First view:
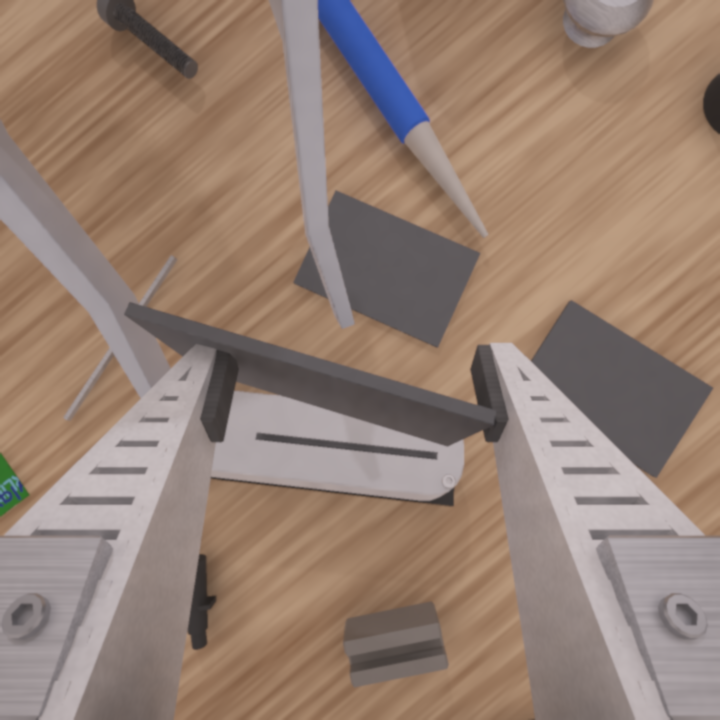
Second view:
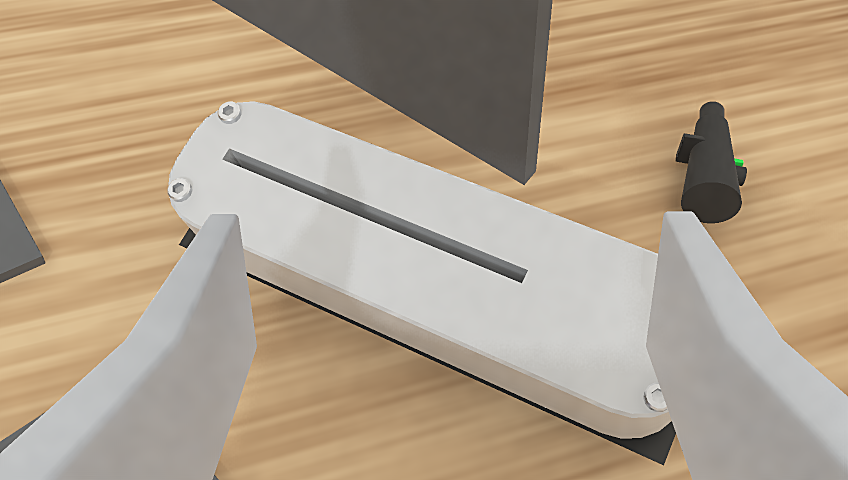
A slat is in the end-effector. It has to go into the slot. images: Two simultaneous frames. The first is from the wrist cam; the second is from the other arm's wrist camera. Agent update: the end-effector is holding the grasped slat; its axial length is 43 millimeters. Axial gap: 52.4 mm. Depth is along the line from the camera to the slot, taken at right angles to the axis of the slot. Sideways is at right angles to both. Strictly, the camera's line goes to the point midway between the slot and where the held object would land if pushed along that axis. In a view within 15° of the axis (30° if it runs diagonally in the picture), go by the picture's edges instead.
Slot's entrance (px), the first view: (346, 445)
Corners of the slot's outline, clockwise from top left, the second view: (229, 148), (527, 270), (521, 283), (222, 159)
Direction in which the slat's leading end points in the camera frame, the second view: [0.06, 0.49, 0.87]
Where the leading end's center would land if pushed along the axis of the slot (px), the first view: (332, 445)
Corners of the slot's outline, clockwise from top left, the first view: (256, 432), (437, 452), (437, 459), (255, 439)
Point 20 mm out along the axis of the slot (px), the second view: (345, 163)
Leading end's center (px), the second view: (328, 60)
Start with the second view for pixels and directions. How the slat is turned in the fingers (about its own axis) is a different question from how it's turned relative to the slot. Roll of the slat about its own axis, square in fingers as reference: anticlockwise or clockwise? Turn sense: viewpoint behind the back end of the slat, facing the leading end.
Clockwise
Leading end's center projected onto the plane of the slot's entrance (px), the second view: (389, 219)
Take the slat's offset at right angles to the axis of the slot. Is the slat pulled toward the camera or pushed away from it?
pulled
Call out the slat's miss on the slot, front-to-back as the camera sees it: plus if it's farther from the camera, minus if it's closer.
-3.3 mm
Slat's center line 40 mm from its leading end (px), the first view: (305, 365)
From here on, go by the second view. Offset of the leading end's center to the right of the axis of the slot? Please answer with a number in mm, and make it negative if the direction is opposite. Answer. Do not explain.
3.4
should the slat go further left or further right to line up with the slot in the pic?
further left
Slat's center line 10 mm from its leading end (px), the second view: (315, 7)
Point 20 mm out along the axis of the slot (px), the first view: (345, 433)
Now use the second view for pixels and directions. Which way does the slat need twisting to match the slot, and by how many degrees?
Counterclockwise, 11°
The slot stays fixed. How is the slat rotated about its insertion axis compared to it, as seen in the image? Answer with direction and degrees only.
clockwise 11 degrees
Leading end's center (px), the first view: (324, 404)
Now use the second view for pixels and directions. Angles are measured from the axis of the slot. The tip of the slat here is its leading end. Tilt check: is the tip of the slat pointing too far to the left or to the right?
left
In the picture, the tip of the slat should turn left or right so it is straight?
right
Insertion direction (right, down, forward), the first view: [0.00, 0.37, 0.93]
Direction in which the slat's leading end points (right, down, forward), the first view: [0.02, 0.26, 0.97]
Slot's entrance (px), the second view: (366, 211)
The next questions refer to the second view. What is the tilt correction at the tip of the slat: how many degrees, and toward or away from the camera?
4° away from the camera
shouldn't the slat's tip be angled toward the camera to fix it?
no
